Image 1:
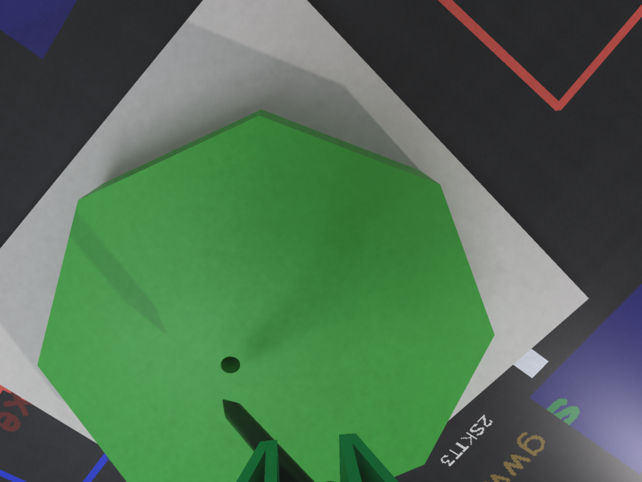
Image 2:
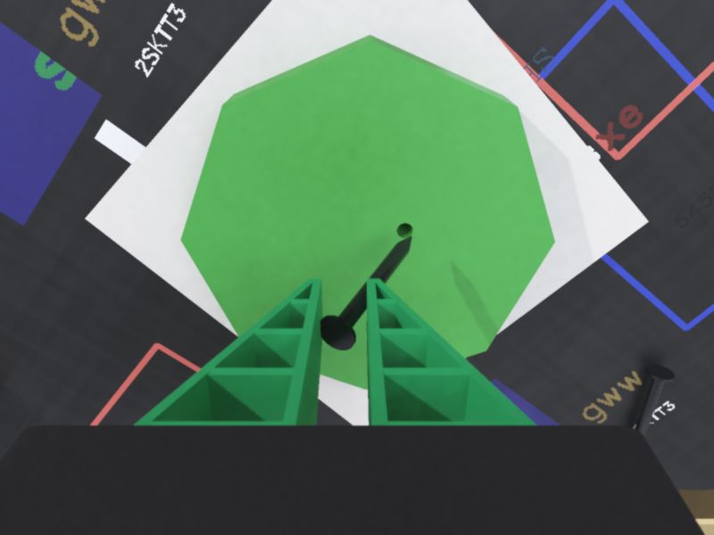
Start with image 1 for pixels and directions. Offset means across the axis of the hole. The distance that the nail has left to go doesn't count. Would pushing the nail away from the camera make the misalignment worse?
Yes
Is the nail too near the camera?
No
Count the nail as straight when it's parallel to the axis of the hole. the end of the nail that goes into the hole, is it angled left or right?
left
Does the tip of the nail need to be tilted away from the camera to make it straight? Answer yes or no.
no
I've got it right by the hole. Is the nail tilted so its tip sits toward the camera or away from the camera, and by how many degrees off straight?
Tip away from the camera, 15°
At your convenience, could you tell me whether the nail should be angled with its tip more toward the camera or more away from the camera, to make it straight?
Toward
